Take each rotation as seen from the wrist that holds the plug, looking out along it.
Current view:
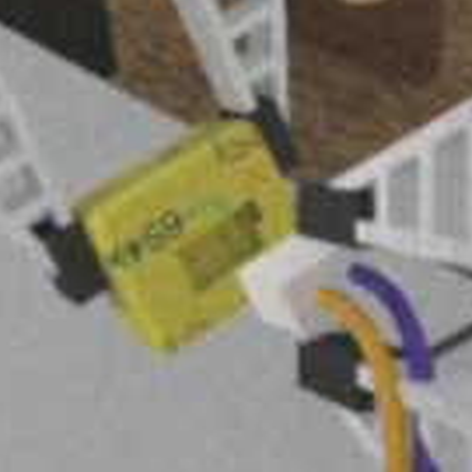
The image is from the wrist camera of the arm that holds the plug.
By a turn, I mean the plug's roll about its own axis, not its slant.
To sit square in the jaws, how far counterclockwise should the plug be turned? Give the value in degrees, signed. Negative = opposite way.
-29

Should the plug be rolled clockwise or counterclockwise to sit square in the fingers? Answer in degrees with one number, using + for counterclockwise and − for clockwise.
-29

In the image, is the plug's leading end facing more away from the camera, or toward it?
away
